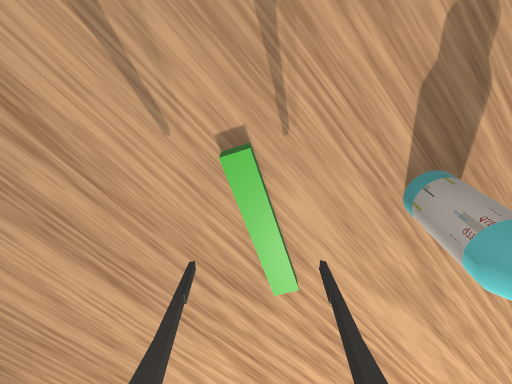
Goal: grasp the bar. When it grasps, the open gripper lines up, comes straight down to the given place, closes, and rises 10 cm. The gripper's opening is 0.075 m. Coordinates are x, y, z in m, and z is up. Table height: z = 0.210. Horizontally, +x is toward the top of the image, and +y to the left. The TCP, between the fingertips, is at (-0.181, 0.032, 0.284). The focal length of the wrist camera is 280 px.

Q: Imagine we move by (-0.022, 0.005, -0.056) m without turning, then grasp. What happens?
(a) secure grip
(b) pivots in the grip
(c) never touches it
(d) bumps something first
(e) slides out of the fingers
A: c
